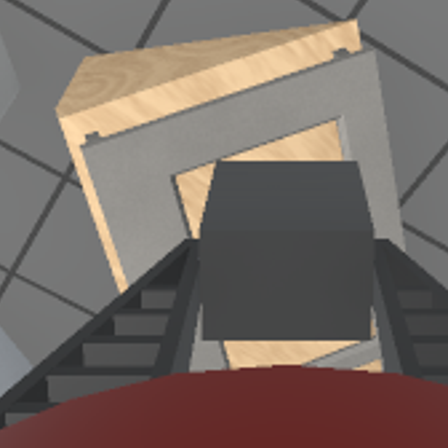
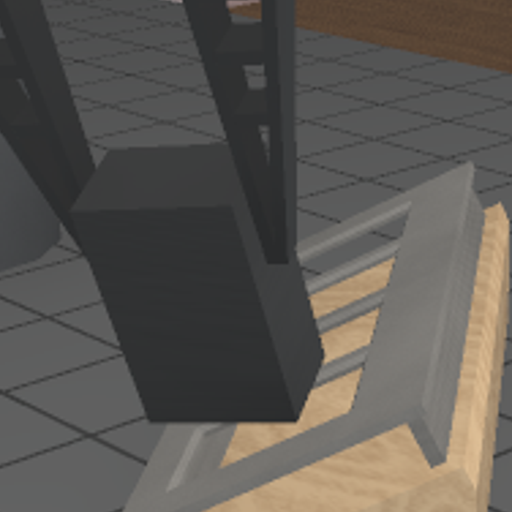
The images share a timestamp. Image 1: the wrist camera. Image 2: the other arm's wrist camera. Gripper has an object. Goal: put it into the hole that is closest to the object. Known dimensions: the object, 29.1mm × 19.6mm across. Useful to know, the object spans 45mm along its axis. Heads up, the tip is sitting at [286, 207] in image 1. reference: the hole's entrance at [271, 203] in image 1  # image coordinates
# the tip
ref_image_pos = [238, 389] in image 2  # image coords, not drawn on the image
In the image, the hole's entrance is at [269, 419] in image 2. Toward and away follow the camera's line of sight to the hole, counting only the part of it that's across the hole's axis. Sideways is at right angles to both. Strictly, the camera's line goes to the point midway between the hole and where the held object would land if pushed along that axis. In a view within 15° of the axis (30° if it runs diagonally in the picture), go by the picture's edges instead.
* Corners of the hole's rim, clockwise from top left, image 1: [176, 178], [339, 121], [358, 226], [206, 282]
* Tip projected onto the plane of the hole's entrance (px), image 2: [261, 429]
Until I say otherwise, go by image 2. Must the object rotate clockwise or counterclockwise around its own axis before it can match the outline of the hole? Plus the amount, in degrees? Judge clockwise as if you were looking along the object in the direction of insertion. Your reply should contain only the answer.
13.6° counterclockwise
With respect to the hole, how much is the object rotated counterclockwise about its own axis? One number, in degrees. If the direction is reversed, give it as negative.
-13.6
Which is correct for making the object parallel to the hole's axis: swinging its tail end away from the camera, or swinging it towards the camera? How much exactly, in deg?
20.5° away
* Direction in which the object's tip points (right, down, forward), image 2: [0.17, 0.71, 0.69]
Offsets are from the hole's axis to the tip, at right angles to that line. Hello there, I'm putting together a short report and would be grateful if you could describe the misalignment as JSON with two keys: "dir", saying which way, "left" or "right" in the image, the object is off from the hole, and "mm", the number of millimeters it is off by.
{"dir": "left", "mm": 2.2}
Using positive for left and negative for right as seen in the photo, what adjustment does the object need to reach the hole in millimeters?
-2.2 mm
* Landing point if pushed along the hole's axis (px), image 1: [272, 188]
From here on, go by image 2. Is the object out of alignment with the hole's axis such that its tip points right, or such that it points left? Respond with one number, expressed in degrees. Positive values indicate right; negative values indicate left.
-10.0
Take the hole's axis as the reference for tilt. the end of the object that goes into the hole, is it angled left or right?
left
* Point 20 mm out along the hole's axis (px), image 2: [216, 329]
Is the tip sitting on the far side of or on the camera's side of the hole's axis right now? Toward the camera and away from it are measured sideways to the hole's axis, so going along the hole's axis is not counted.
Camera's side
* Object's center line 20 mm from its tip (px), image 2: [209, 300]
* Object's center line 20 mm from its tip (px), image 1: [286, 238]
